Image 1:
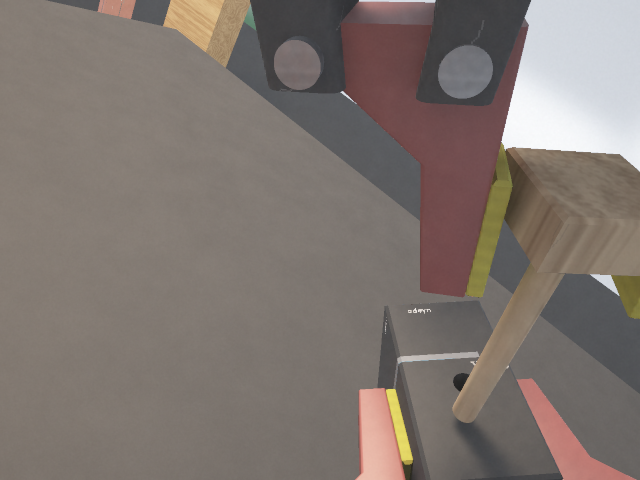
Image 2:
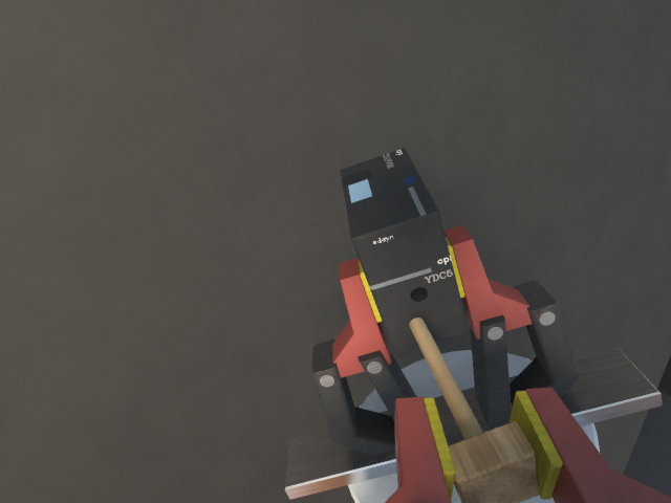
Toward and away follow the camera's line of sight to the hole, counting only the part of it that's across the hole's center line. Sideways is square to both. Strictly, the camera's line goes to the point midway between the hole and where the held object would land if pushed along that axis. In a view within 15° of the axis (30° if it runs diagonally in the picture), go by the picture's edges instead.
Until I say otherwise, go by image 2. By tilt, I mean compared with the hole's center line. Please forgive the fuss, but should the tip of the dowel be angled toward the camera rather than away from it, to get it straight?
No

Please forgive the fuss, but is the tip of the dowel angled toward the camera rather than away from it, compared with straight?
Yes

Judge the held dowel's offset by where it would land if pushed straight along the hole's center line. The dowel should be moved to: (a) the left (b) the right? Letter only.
b

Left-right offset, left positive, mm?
3.1 mm

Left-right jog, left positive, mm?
-3.1 mm

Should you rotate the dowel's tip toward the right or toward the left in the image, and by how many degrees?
Toward the right, 7°

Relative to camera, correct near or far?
Near

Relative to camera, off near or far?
Far
